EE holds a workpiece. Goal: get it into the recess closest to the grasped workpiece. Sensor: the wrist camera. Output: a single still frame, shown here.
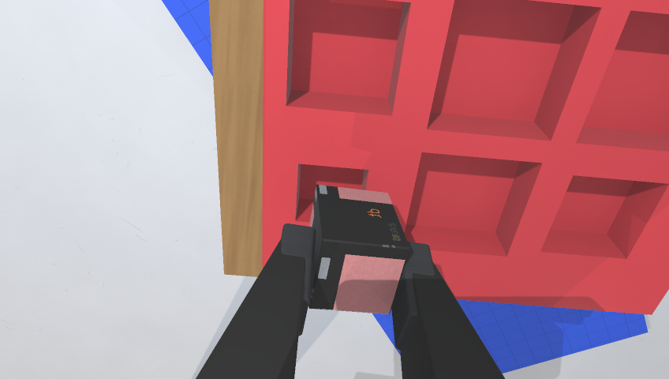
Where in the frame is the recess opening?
(330,196)

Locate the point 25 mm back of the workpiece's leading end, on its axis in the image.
(356,271)

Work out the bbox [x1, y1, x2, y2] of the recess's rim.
[295, 163, 368, 226]

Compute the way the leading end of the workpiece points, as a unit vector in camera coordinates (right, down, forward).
[-0.08, -0.46, 0.88]

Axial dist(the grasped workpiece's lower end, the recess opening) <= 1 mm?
no

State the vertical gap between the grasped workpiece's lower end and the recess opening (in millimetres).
13 mm

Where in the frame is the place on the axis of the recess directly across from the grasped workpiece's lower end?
(329,219)

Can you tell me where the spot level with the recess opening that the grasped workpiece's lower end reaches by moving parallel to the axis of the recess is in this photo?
(345,196)

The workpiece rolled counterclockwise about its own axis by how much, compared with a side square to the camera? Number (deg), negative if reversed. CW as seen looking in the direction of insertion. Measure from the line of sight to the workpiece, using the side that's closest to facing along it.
-20

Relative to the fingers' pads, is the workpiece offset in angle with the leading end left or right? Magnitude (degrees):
left, 5°

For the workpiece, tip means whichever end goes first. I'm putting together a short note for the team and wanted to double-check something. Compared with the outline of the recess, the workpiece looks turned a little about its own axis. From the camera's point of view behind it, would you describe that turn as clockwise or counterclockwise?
Clockwise

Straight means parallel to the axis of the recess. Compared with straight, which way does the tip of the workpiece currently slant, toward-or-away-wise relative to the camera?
Away from the camera

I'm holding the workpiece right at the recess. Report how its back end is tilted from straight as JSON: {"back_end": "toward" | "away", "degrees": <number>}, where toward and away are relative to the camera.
{"back_end": "toward", "degrees": 4}

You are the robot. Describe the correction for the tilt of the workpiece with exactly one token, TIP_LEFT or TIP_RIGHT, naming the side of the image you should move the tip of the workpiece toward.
TIP_RIGHT
